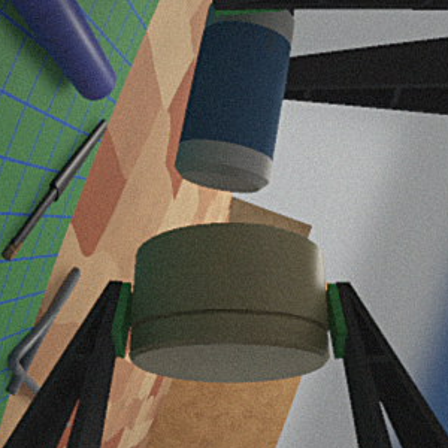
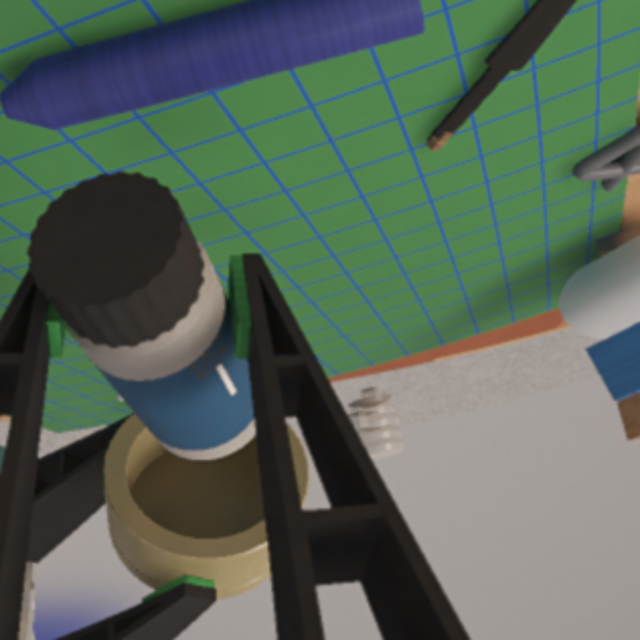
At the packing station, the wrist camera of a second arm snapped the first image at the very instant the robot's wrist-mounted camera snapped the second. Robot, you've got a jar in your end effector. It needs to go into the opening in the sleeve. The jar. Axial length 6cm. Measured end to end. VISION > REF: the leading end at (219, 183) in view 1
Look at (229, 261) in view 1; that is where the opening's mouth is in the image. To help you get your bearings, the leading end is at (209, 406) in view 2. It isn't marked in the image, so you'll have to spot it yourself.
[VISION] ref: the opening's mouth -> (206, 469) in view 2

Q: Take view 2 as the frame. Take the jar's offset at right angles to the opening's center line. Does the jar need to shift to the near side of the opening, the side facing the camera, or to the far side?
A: near
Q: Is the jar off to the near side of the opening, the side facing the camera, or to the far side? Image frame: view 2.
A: far
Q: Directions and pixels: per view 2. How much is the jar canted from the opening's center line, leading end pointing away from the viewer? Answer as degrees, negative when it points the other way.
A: 12
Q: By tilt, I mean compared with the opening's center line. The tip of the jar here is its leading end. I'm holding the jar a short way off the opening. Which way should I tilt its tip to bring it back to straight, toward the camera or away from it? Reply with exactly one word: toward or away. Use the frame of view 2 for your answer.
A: toward
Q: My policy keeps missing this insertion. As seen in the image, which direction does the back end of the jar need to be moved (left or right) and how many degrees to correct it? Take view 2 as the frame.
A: Right, 16 degrees
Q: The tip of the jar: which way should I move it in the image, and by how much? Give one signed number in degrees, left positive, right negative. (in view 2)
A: 16°
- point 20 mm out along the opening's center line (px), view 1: (229, 185)
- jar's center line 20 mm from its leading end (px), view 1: (234, 107)
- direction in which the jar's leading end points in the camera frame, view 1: [-0.17, 0.93, -0.31]
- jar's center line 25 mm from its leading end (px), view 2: (173, 350)
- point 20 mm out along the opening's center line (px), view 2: (210, 418)
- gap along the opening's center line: 20.6 mm
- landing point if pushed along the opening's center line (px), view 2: (205, 459)
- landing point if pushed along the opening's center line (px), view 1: (218, 260)
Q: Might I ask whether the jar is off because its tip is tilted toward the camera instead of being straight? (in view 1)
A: No
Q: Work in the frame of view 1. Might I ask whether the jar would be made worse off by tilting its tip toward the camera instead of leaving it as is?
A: No
